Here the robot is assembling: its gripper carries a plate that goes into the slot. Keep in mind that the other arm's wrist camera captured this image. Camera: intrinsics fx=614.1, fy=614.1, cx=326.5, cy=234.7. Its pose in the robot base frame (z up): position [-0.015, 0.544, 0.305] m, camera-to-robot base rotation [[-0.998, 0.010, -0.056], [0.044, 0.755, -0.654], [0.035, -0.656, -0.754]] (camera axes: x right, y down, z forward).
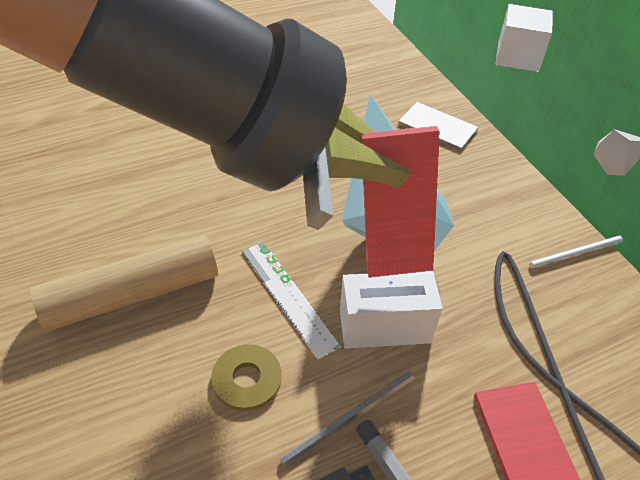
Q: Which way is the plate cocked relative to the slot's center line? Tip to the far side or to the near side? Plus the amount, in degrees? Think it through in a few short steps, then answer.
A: If it were straight, the plate would be seen about 39° from end-on
It's seen about 47° from end-on
Its tail end leans 47 - 39 = 8° to the far side, so its tip points to the near side
So: near side, 8 deg
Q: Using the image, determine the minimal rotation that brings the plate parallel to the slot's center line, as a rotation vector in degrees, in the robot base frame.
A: [-10, -6, 0]
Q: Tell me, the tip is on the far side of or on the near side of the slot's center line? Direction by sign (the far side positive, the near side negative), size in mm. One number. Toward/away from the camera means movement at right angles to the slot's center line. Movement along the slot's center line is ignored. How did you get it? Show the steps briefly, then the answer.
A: Tip at (400, 271), slot at (392, 291)
Gap along the axis ≈ 13.4 mm
Pushed straight in, it lands at (397, 286)
Its miss has a component of 6.0 px to the far side
Scale that way ≈ 1.48 px/mm
Offset = 6.0 / 1.48 = 4.1 mm
So: 4.1
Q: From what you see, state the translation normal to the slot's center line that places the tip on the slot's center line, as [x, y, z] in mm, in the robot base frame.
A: [2.8, 3.4, 0.0]
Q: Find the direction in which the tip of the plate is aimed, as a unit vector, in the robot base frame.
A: [-0.10, 0.17, -0.98]
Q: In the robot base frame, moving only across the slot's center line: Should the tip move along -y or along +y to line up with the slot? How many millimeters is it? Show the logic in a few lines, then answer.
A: Move right ≈ -1.7 mm, along [-0.96, 0.27, 0.00]
Move to the far side ≈ -4.1 mm, along [-0.27, -0.96, 0.00]
y: -1.7 × 0.27 + -4.1 × -0.96 = 3.5 mm
So: +y, 3.5 mm
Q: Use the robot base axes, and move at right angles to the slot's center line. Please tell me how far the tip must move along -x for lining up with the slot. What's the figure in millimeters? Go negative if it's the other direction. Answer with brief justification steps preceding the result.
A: Move right ≈ -1.7 mm, along [-0.96, 0.27, 0.00]
Move to the far side ≈ -4.1 mm, along [-0.27, -0.96, 0.00]
x: -1.7 × -0.96 + -4.1 × -0.27 = 2.7 mm
So: -2.7
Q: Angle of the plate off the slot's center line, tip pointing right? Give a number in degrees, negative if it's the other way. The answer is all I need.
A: 8
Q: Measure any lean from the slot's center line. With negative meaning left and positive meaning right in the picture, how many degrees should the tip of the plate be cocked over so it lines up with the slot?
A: -8°
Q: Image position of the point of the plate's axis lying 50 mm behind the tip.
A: (400, 194)
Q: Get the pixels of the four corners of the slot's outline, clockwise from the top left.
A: (359, 288), (423, 285), (426, 294), (360, 298)
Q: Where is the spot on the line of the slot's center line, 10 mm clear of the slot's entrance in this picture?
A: (394, 280)
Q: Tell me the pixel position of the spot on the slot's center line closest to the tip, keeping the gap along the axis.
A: (395, 276)
